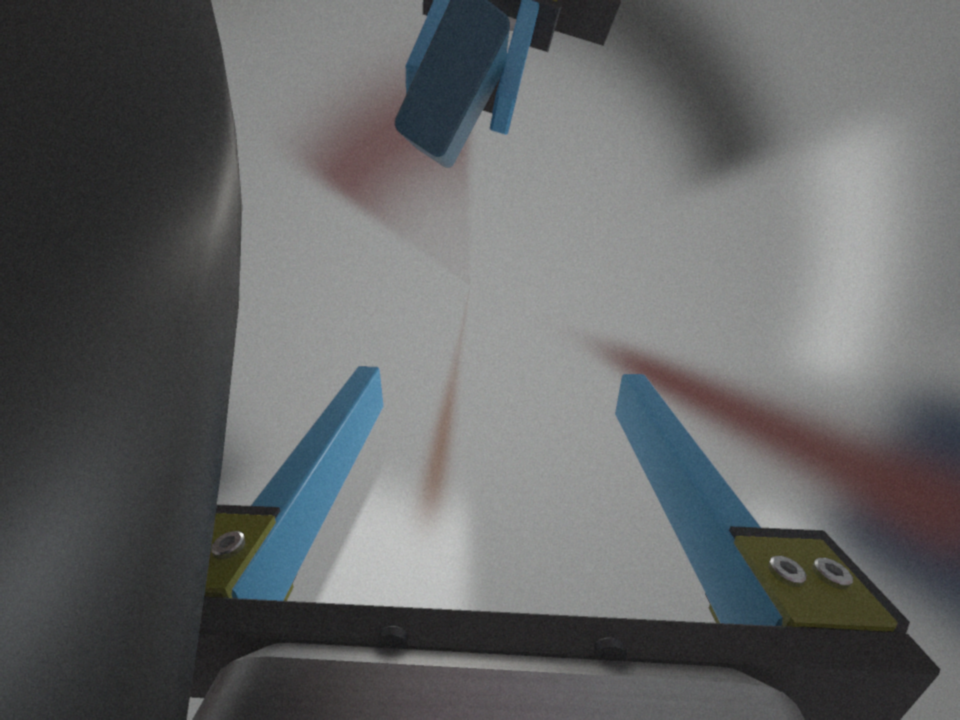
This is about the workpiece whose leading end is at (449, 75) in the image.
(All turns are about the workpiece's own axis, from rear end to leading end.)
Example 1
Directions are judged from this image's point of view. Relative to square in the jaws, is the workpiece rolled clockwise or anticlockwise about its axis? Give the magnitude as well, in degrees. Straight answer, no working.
17° clockwise
